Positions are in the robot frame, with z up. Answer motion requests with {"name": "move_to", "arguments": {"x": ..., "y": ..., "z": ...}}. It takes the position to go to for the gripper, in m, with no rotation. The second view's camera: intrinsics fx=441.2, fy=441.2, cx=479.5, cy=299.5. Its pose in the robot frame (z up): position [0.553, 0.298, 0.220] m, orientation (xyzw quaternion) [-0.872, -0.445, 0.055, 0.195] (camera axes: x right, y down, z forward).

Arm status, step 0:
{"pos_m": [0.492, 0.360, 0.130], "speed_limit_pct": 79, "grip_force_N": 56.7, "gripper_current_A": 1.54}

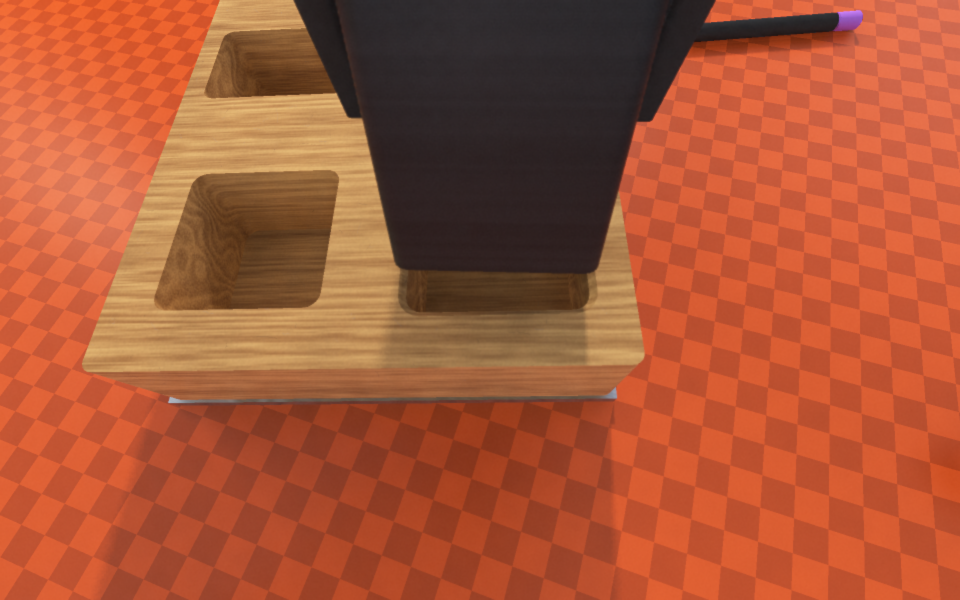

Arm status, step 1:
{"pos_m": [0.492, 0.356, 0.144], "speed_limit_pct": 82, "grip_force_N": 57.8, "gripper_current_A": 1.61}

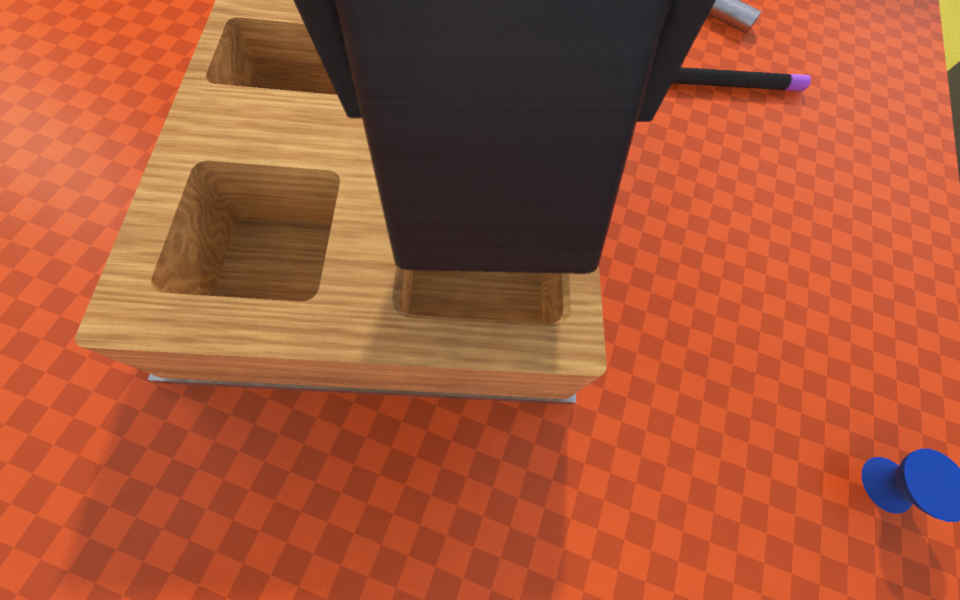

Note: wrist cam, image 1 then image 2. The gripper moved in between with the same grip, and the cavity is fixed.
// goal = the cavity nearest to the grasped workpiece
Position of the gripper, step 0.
[0.492, 0.360, 0.130]
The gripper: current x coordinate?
0.492 m
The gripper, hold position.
{"name": "move_to", "arguments": {"x": 0.492, "y": 0.356, "z": 0.144}}
